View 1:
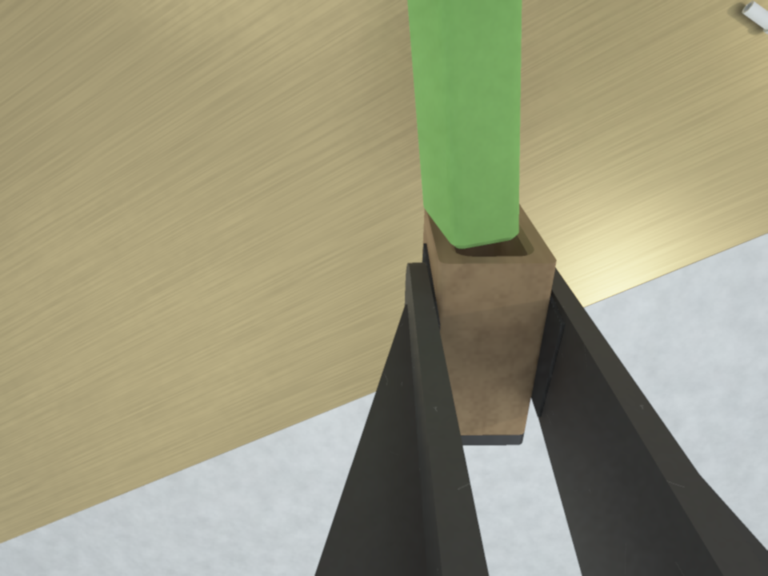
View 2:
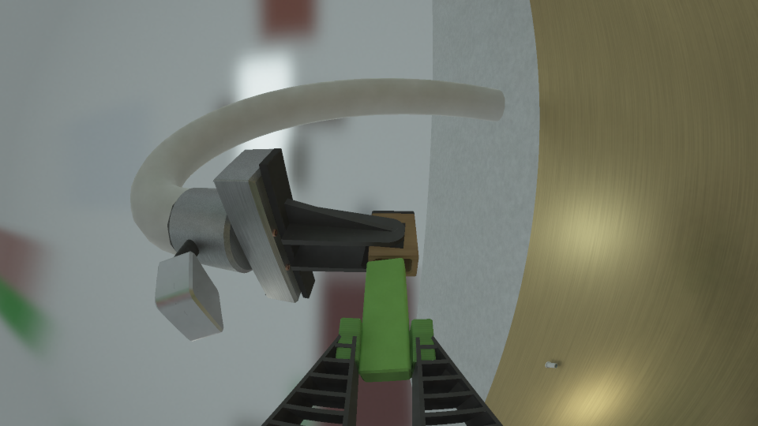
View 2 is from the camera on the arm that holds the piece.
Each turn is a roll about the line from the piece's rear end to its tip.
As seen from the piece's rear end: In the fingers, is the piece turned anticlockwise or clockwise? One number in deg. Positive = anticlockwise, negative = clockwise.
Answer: 9

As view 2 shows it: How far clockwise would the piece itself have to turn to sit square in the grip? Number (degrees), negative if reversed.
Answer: 9

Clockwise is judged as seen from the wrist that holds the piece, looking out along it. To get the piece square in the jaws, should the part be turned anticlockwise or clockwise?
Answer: Clockwise

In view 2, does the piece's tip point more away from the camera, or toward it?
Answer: Away
